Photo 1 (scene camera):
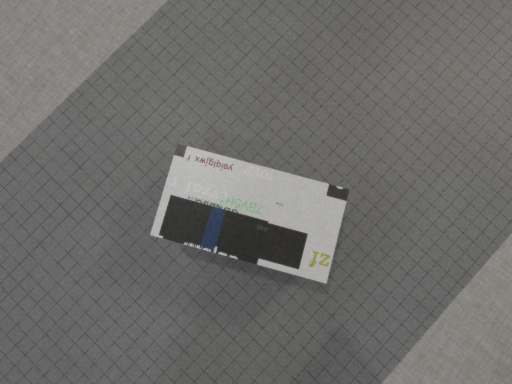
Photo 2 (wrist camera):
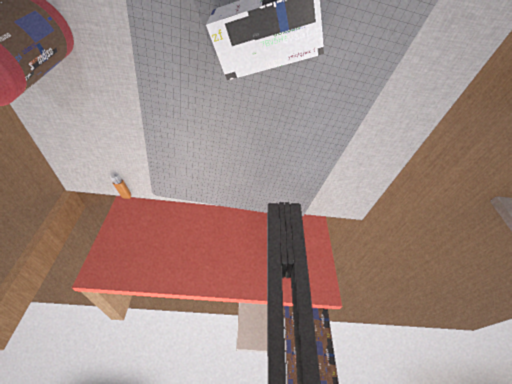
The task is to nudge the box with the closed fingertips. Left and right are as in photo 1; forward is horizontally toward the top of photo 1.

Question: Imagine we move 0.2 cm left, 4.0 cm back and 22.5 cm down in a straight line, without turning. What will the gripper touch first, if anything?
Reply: The box
